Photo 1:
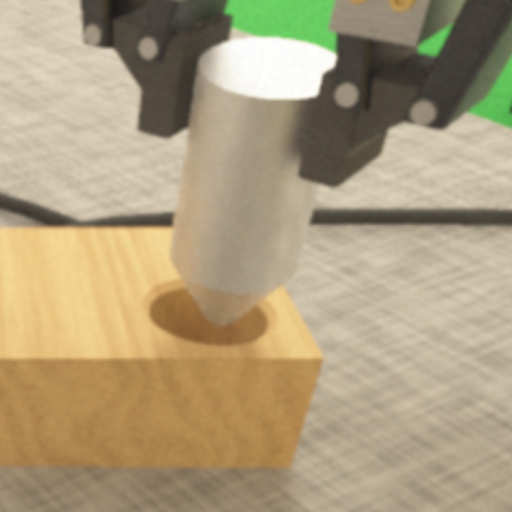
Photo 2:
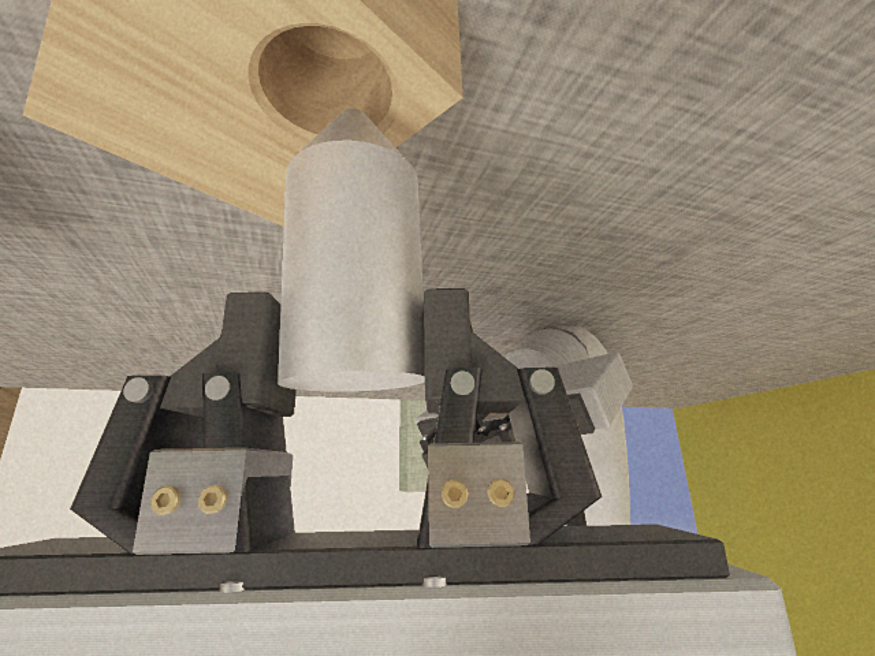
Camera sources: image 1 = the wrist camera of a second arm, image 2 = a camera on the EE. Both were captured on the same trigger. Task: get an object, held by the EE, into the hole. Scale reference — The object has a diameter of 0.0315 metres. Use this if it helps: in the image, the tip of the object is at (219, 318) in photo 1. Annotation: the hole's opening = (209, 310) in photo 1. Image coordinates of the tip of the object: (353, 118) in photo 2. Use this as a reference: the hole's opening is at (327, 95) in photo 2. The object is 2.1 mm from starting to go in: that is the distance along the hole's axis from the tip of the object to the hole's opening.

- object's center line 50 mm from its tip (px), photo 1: (256, 143)
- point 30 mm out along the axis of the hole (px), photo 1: (230, 208)
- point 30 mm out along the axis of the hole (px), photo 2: (318, 197)
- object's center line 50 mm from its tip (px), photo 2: (354, 303)
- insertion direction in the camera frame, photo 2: [-0.02, -0.94, 0.33]
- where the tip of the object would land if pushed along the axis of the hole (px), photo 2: (353, 111)
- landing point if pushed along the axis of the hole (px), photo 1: (218, 324)
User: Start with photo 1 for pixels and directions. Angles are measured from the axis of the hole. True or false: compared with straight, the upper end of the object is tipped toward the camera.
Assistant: True
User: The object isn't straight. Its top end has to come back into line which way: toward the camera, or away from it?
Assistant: away
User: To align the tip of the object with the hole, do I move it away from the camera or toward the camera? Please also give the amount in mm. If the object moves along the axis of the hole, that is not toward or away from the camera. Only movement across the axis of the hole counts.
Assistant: away, 7.0 mm
